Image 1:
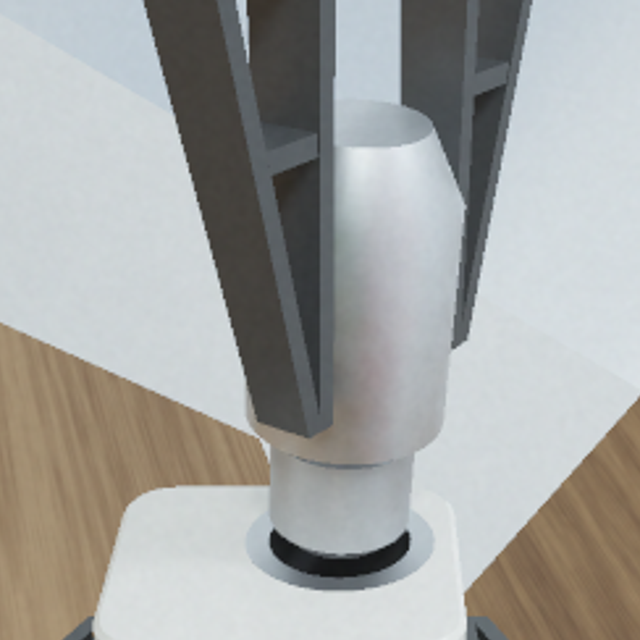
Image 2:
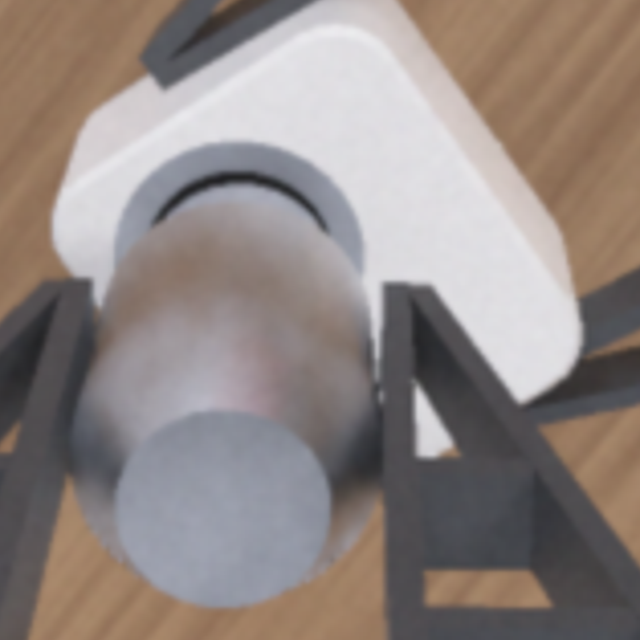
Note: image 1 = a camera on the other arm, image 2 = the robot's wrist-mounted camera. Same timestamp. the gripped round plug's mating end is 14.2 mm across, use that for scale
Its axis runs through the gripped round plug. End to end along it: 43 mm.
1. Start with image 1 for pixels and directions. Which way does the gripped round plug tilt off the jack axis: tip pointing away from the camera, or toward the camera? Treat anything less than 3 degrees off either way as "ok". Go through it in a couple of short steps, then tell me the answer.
If it were straight, the gripped round plug would be seen about 59° from end-on
It's seen about 55° from end-on
Its back end leans 59 - 55 = 4° toward the camera, so its tip points away from the camera
So: Away
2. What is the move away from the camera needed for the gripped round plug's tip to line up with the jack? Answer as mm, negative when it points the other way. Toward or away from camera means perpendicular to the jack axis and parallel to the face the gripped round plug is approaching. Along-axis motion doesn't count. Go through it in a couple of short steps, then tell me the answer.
Image 1: tip at x=338, y=530, jack at x=340, y=539
Image 2: tip at x=240, y=265, jack at x=239, y=258
Let g be the gap along the axis, d the offset away from image 1's camera, and s the offset to the right in image 1
s ≈ -0.2 mm
In image 1 it looks 1.0 mm out along the axis: 0.85 g + 0.52 d = 1.0
In image 2 it looks 0.2 mm across the axis (right is positive): -0.73 d - 0.68 s = 0.2
Solving: g = 1.2 mm, d = -0.1 mm
So: 0.1
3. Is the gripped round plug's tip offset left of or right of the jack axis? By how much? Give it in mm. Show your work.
Tip at x=338, y=530, jack at x=340, y=539
Gap along the axis ≈ 1.2 mm
Pushed straight in, it lands at x=338, y=540
Its miss has a component of 1.7 px left
Scale that way ≈ 9.77 px/mm
Offset = 1.7 / 9.77 = 0.2 mm
So: 0.2 mm left
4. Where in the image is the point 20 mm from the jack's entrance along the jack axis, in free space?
x=338, y=360
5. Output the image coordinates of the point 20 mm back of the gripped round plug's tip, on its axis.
x=347, y=356
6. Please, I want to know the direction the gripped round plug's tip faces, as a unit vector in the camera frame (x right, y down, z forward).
[-0.05, 0.83, 0.55]
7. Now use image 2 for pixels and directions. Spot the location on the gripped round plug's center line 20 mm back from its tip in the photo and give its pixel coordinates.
x=233, y=363
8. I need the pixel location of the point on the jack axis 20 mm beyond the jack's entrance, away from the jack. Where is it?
x=224, y=377
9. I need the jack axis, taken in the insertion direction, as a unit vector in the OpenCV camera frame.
[0.01, -0.33, 0.94]
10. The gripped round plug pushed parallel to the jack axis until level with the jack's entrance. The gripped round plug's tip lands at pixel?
x=241, y=259
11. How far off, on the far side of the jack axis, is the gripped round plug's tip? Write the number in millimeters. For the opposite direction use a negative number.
0.1
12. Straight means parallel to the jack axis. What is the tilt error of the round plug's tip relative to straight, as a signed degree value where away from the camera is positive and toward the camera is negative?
+5°
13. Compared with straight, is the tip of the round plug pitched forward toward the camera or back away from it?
The tip is pitched back away from the camera.
